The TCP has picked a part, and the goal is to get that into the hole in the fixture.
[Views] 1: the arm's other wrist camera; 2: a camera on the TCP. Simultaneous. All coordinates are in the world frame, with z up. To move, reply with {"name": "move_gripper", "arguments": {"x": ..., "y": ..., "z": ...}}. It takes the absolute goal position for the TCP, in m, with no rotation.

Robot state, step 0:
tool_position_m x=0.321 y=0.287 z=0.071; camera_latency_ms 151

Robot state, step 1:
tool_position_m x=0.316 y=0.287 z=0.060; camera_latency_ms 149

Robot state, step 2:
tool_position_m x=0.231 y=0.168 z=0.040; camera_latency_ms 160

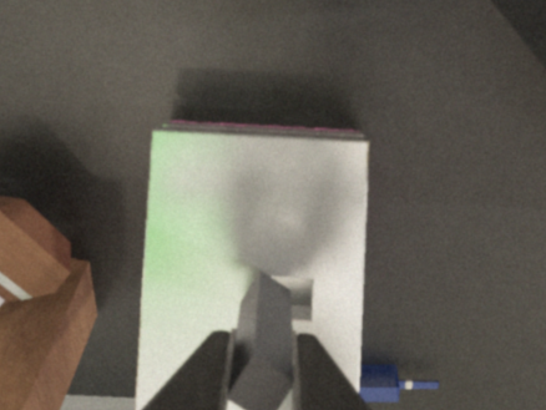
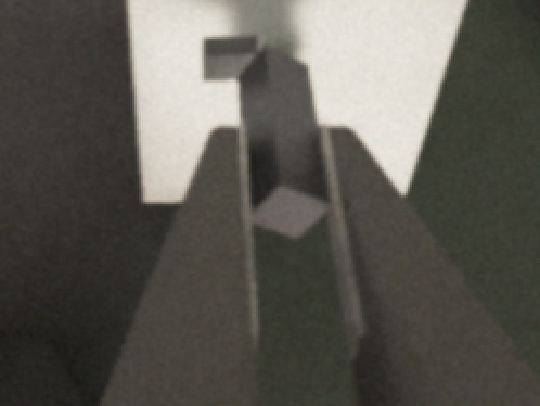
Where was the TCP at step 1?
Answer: x=0.316 y=0.287 z=0.060
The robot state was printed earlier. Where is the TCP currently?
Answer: x=0.231 y=0.168 z=0.040
